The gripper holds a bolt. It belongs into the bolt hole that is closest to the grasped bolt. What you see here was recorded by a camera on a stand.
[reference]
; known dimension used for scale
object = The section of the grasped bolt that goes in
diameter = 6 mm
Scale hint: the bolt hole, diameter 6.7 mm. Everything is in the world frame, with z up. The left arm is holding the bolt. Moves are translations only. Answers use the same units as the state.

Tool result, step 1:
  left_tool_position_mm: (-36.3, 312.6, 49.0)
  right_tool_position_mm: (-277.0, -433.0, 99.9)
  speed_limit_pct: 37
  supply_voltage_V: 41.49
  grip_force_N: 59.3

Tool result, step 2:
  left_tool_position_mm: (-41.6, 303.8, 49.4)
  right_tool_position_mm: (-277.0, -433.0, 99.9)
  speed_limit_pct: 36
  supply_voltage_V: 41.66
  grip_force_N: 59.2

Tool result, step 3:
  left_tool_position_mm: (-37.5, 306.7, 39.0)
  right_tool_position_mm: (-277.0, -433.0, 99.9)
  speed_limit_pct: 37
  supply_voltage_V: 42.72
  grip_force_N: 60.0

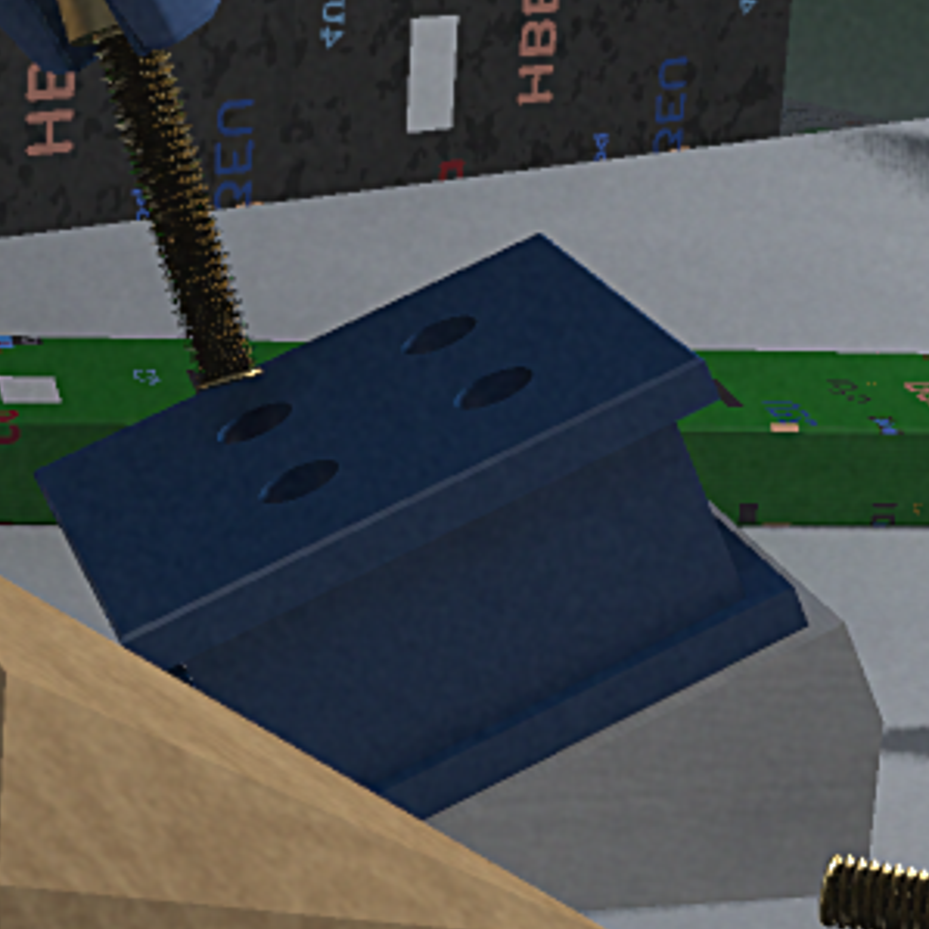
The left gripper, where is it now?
(-37.5, 306.7, 39.0)
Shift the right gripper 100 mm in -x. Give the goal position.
(-377.0, -433.0, 99.9)
